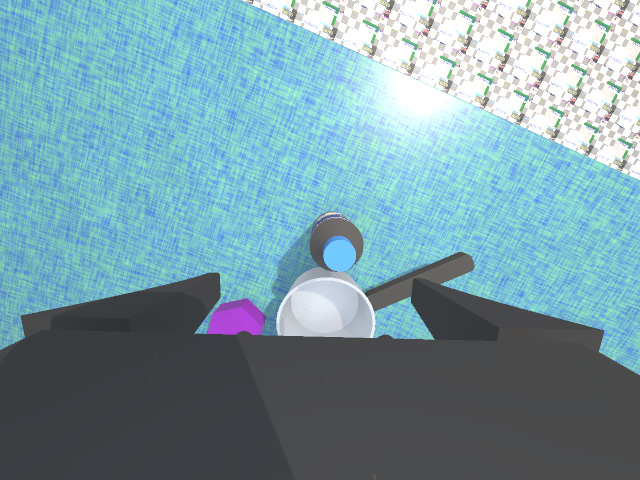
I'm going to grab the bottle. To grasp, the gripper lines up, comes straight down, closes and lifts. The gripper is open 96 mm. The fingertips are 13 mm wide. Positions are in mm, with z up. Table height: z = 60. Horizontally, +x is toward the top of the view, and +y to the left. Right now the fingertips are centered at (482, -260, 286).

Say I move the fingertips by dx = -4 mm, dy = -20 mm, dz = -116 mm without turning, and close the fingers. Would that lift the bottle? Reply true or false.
true
